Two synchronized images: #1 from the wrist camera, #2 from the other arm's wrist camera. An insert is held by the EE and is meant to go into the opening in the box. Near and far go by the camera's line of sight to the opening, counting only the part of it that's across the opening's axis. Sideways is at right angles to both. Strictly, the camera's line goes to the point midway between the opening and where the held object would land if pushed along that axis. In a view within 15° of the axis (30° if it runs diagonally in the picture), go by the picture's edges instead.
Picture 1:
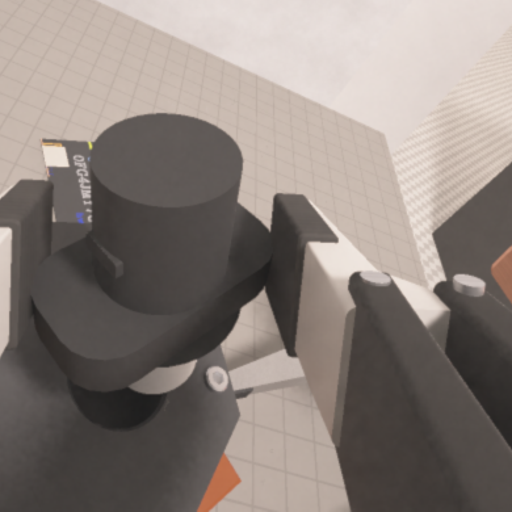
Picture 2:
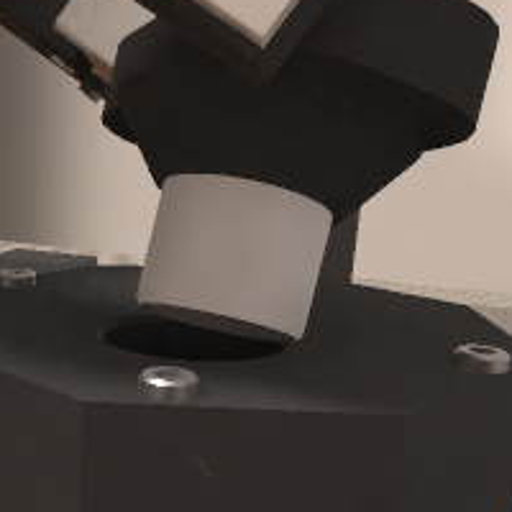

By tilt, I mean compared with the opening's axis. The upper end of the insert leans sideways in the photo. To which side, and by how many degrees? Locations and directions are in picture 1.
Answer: Left, 20.1°
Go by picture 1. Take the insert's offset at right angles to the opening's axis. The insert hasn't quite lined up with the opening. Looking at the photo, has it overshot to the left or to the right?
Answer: It has overshot to the right.
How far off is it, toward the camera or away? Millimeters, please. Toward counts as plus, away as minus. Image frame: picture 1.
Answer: -8.0 mm
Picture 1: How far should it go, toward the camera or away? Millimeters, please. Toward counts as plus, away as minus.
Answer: +8.0 mm
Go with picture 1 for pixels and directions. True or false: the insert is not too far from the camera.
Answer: False
